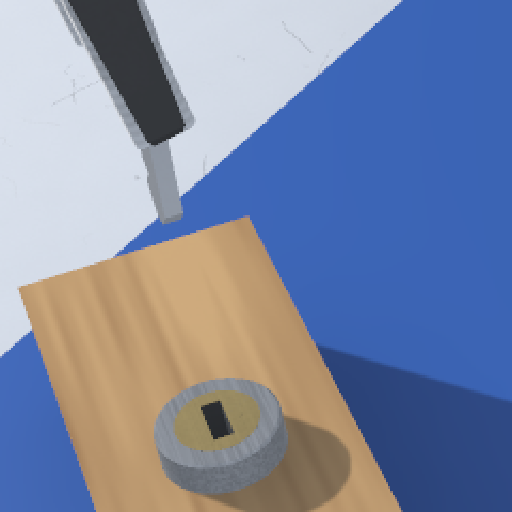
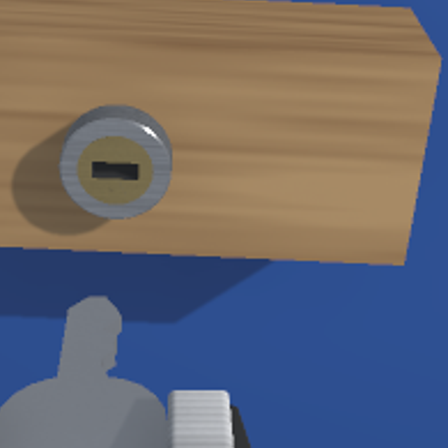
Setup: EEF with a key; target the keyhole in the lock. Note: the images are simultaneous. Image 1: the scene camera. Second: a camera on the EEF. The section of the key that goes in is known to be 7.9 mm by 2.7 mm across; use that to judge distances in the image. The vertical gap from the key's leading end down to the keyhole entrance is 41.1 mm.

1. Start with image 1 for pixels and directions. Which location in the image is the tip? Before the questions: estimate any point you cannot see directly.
(169, 217)
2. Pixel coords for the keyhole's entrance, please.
(217, 420)
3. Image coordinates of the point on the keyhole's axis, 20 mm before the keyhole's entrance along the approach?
(191, 327)
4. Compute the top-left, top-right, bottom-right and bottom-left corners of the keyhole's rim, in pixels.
(199, 407), (219, 400), (234, 433), (214, 440)
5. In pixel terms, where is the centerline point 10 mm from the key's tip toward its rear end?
(157, 162)
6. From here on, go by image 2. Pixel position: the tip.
(97, 304)
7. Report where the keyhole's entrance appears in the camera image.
(115, 170)
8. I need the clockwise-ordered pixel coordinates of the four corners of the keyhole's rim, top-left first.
(91, 161), (138, 163), (138, 180), (91, 178)
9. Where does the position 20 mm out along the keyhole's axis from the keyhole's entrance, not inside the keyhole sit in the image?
(107, 225)
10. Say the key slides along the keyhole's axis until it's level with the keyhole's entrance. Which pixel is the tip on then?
(115, 176)
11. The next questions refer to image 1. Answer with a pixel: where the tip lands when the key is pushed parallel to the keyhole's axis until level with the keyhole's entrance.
(223, 417)
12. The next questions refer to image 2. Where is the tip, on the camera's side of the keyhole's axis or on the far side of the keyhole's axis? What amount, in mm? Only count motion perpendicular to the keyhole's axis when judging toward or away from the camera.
Far side, 1 mm
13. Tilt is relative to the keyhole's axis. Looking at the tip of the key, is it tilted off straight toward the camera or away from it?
Toward
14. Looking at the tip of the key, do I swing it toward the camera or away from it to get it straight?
Away
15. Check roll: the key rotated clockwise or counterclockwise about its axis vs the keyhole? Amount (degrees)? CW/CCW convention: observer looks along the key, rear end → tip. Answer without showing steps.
Counterclockwise, 3°
